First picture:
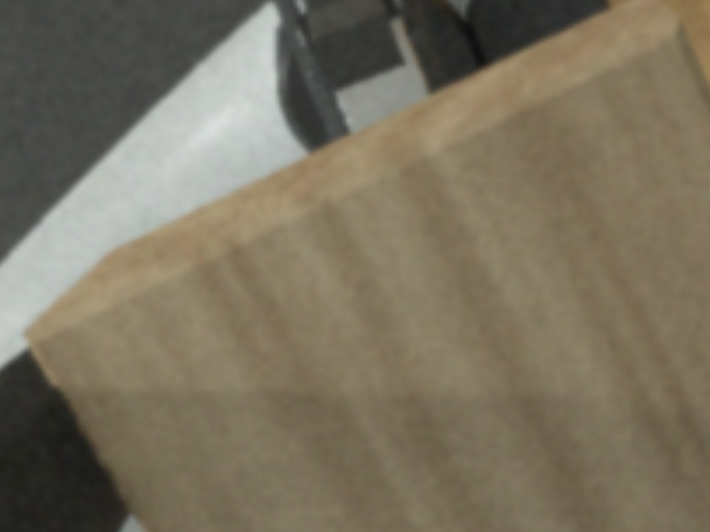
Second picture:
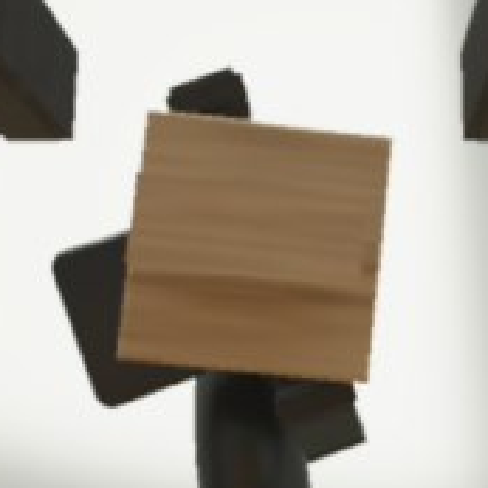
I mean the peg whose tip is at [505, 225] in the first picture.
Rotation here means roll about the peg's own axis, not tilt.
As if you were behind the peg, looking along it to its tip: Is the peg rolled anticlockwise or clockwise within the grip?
Anticlockwise
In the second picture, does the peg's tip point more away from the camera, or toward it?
Toward
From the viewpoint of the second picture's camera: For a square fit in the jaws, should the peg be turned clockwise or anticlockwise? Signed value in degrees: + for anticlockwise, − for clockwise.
25.9
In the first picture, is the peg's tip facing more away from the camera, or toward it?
Away
